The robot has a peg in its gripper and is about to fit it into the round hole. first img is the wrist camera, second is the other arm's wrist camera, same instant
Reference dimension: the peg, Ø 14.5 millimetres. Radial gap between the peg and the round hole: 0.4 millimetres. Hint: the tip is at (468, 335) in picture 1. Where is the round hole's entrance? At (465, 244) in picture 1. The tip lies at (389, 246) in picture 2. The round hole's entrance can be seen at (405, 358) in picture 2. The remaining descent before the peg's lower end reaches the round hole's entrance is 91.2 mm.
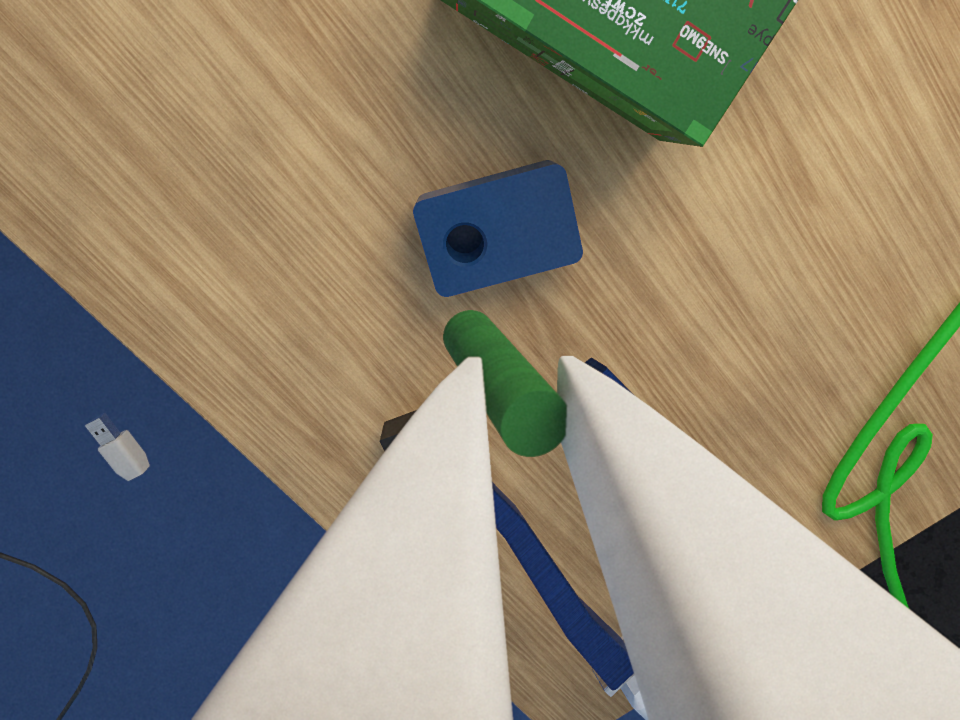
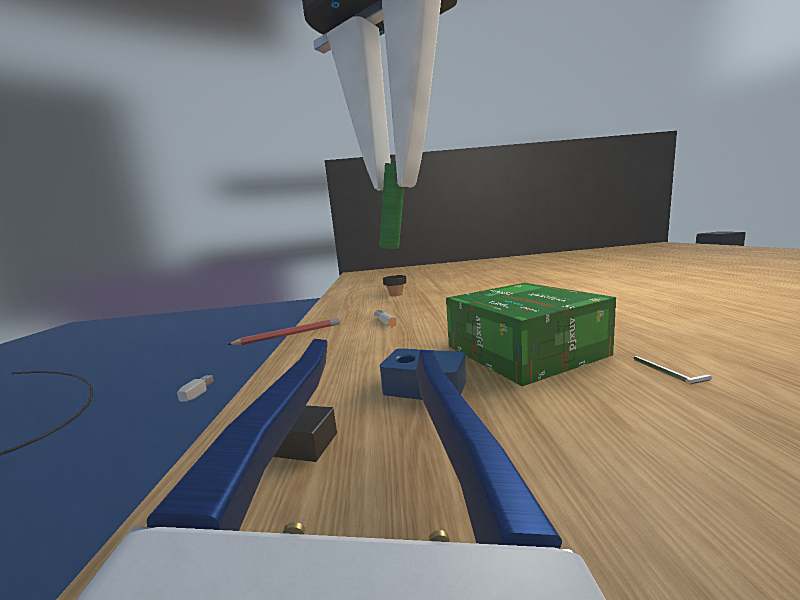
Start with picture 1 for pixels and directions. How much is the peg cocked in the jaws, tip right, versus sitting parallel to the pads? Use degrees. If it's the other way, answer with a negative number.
-13

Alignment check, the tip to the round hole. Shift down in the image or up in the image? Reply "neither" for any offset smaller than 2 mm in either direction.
up

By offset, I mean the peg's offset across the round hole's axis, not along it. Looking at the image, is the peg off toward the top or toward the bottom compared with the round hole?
It's off toward the bottom of the image.

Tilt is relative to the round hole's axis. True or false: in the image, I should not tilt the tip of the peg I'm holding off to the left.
True

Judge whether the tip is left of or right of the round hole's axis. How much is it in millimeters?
right, 0.2 mm
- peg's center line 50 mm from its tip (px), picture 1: (526, 411)
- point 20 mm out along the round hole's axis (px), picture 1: (465, 254)
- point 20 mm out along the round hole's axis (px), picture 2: (403, 335)
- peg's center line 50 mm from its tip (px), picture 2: (394, 174)
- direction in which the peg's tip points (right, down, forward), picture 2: [-0.09, 0.93, 0.35]
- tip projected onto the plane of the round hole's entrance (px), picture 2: (400, 362)
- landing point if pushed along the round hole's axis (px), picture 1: (465, 264)

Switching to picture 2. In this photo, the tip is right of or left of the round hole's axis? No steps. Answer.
left

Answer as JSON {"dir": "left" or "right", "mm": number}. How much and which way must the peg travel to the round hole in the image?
{"dir": "right", "mm": 4.6}
